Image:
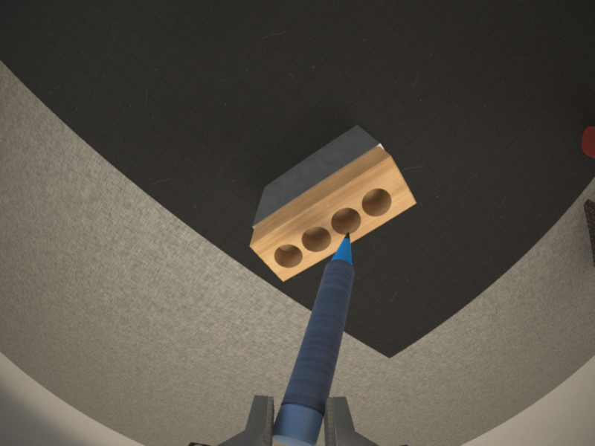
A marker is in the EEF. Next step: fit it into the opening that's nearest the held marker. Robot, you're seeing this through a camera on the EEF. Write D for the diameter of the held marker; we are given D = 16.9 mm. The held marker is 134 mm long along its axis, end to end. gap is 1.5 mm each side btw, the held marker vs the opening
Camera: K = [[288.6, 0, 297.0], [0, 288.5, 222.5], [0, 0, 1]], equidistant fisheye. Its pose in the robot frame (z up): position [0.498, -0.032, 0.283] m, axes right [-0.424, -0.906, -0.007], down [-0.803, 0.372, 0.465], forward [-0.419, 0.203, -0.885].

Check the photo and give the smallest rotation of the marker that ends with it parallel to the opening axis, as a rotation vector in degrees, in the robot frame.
[16, -1, 0]
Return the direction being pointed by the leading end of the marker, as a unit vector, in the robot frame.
[-0.02, -0.27, -0.96]
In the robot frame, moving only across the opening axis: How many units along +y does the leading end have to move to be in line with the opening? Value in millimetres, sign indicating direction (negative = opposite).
-1.7
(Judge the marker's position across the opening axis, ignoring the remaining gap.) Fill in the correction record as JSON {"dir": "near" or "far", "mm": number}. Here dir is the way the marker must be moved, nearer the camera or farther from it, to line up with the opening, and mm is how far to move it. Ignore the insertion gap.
{"dir": "near", "mm": 8.1}
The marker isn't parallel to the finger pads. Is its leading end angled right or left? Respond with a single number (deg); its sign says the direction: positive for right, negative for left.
+15
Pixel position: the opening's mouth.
(346, 221)
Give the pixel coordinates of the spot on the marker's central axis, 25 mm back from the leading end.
(343, 256)
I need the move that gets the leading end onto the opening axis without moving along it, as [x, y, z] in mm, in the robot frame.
[8.0, -1.7, 0.0]
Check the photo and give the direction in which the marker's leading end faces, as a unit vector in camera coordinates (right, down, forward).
[0.27, -0.53, 0.80]
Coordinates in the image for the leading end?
(348, 233)
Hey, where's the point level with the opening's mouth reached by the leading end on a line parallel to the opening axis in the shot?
(347, 232)
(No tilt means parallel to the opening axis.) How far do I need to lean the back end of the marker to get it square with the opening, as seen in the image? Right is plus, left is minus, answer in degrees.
16°
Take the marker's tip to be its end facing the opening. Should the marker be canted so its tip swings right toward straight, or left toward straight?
Left
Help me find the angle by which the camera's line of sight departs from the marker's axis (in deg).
35
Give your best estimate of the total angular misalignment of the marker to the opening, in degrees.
16
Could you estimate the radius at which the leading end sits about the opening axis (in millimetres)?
8.2
